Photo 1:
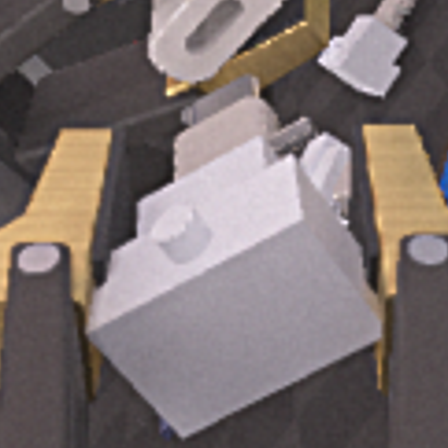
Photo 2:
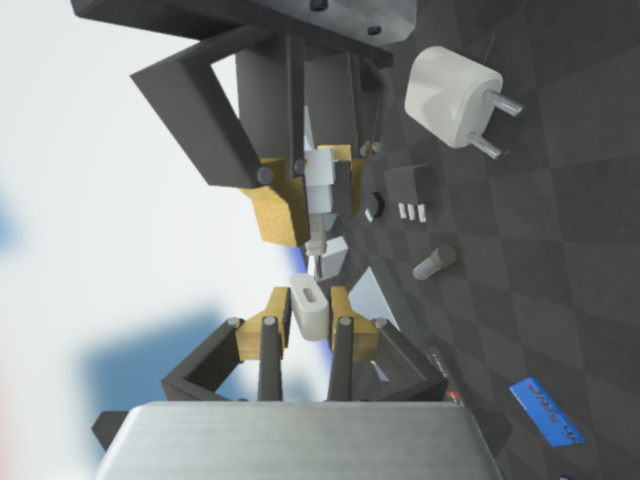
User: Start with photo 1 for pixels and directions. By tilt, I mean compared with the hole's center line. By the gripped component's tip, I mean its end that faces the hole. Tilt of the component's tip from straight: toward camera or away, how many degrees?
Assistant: Away, 6°

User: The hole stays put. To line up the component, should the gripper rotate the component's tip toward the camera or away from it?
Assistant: Rotate the tip 6° toward the camera.

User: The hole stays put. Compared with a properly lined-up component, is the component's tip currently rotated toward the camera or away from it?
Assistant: The tip is rotated 6° away from the camera.

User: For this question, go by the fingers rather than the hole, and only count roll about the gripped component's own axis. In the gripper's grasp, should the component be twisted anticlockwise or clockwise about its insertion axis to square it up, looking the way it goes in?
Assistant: Clockwise

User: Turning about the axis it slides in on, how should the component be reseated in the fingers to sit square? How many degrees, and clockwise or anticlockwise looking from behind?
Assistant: 30 degrees clockwise

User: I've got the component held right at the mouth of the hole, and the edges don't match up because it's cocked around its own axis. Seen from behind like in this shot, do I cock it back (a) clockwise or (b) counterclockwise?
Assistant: b

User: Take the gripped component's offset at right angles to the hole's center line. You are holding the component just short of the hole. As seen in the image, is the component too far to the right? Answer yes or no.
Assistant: Yes

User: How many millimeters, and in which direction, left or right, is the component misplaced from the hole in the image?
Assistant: 2 mm, right

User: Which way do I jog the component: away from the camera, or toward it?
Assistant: toward
